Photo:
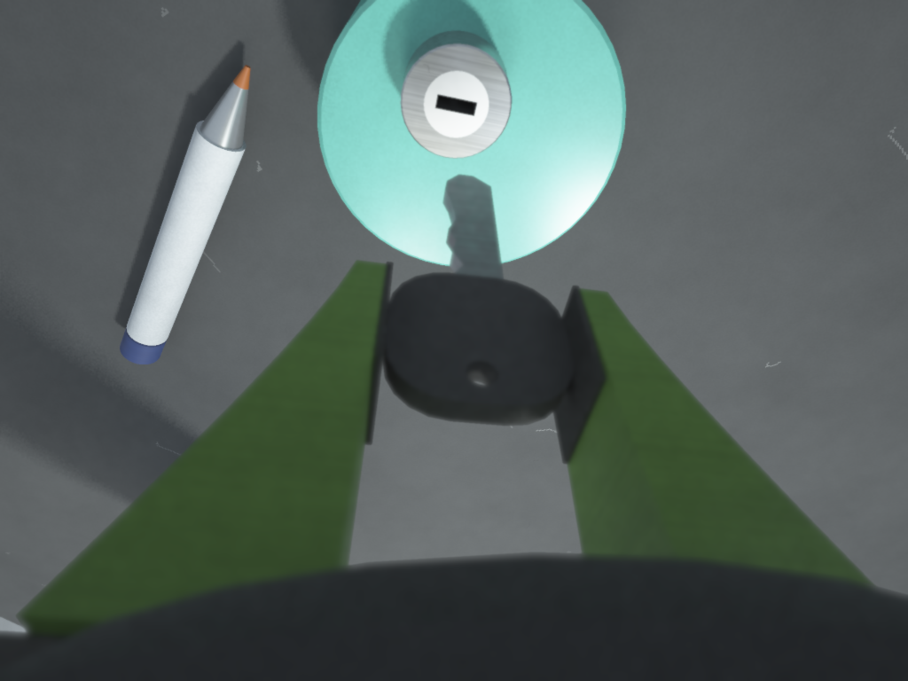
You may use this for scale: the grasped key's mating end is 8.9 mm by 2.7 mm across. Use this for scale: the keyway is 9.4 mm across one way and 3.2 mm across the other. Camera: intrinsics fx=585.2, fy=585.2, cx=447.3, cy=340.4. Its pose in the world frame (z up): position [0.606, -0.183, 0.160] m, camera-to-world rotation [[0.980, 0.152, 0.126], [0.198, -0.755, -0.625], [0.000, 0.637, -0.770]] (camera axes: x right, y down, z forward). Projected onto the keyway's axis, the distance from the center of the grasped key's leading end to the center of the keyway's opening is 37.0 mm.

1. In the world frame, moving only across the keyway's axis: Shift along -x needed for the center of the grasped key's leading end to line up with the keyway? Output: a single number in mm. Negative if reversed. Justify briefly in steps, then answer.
Move right ≈ -1.1 mm, along [0.97, 0.25, 0.00]
Move farther from the camera ≈ -1.9 mm, along [0.25, -0.97, 0.00]
x: -1.1 × 0.97 + -1.9 × 0.25 = -1.5 mm
=> 1.5

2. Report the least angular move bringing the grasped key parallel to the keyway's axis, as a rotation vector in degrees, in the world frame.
[-4, -2, 0]

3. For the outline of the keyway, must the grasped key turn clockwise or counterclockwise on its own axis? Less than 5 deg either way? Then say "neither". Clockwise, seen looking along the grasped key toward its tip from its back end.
neither

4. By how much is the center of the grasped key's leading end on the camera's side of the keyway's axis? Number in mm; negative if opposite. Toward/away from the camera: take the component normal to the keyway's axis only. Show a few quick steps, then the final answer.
Tip at (464, 181), keyway at (456, 105)
Gap along the axis ≈ 37.0 mm
Pushed straight in, it lands at (461, 113)
Its miss has a component of 8.5 px farther from the camera
Scale that way ≈ 4.42 px/mm
Offset = 8.5 / 4.42 = 1.9 mm
=> -1.9

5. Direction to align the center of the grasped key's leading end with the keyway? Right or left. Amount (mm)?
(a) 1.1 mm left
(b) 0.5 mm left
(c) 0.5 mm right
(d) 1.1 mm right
a

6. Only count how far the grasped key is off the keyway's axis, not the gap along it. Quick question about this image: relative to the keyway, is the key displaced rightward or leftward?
It's displaced rightward.

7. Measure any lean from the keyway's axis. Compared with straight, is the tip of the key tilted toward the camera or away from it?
The tip is tilted 4° toward the camera.

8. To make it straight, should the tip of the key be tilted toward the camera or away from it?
The tip should be tilted 4° away from the camera.

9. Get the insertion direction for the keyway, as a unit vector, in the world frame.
[0.00, 0.00, -1.00]

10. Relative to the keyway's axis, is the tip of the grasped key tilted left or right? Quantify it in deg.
Left, 1 deg

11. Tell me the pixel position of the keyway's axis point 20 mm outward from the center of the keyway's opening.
(457, 137)

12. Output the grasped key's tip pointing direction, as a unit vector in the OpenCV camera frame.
[-0.02, -0.69, 0.72]

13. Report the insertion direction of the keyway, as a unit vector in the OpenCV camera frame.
[0.00, -0.64, 0.77]

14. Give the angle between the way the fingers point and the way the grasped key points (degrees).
4 deg

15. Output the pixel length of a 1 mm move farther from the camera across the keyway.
4.5

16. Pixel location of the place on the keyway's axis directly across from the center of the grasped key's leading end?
(458, 172)
